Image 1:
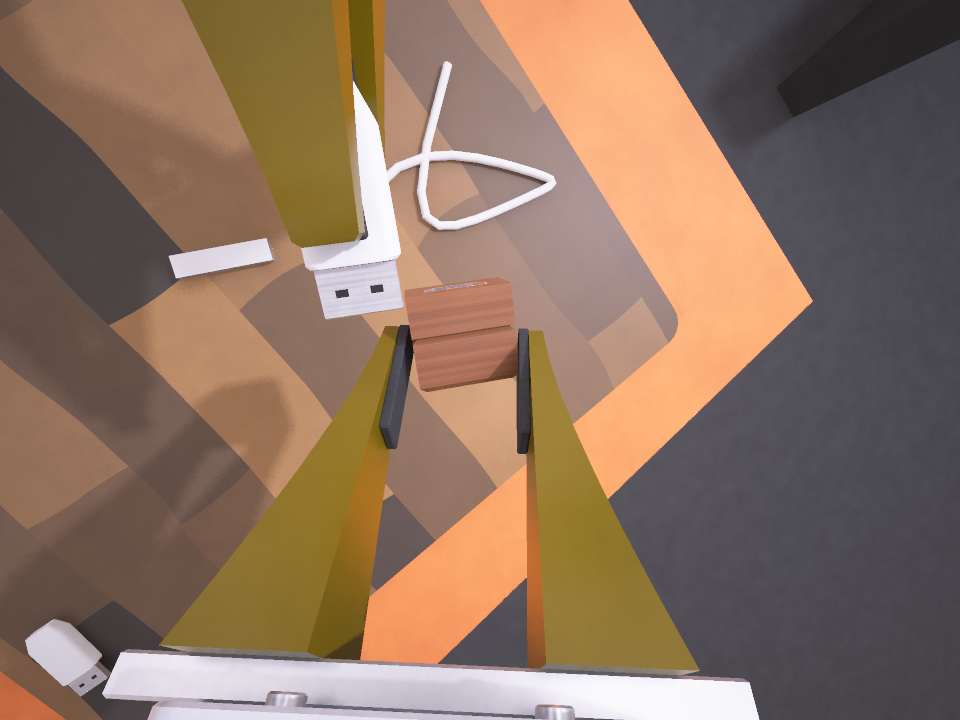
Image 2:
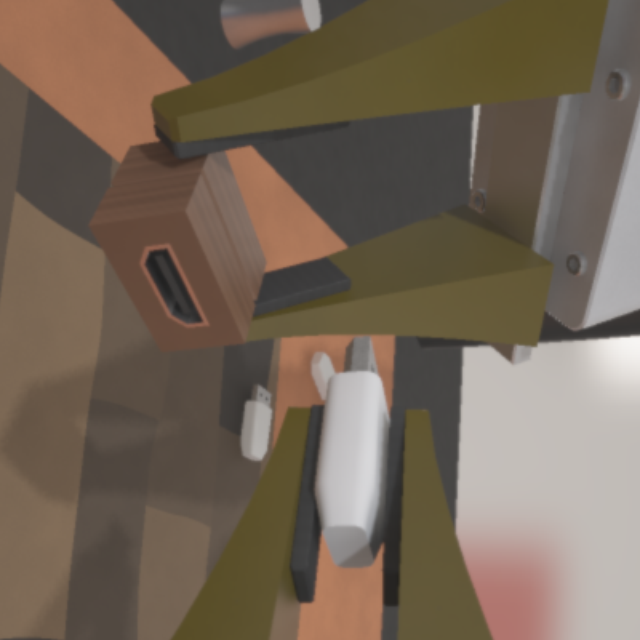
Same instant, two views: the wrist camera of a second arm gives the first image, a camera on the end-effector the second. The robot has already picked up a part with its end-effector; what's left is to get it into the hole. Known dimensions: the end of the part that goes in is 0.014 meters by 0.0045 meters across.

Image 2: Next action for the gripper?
Twist the part 3° anticlockwise, as seen from its rear end. Move the part 3.34 cm to the left and 0.43 cm toward the viewer. Then guide it straight in.
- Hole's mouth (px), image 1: (454, 286)
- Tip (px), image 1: (366, 312)
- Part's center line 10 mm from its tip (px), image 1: (354, 257)
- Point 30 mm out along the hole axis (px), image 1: (437, 155)
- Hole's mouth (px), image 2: (172, 288)
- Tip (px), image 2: (363, 366)
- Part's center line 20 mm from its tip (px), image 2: (356, 456)
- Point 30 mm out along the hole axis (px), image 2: (119, 429)
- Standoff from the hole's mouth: 0.09 cm
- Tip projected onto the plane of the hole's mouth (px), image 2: (364, 363)
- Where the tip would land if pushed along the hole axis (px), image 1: (367, 316)
